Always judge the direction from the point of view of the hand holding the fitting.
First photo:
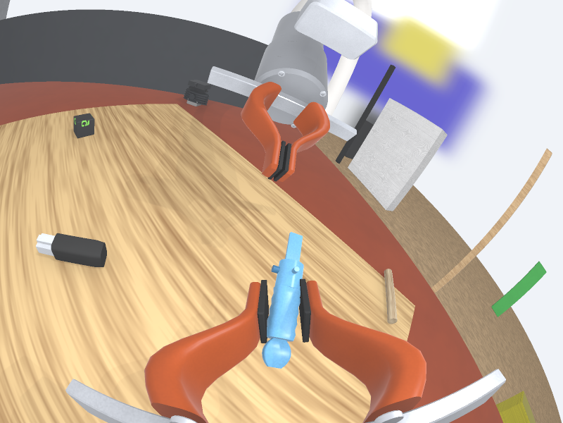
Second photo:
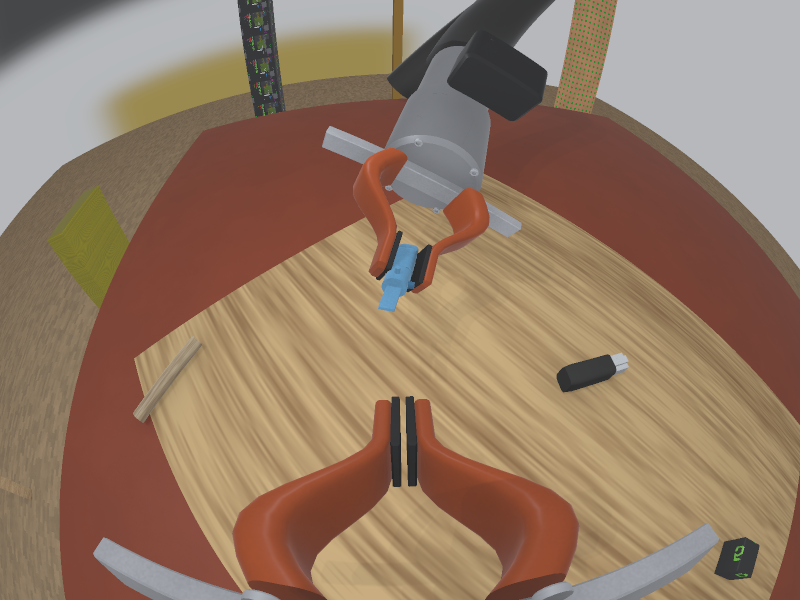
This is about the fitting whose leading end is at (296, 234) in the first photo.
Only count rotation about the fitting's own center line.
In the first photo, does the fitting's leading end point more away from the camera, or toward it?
away
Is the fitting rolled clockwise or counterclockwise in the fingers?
clockwise
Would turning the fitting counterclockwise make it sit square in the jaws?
yes
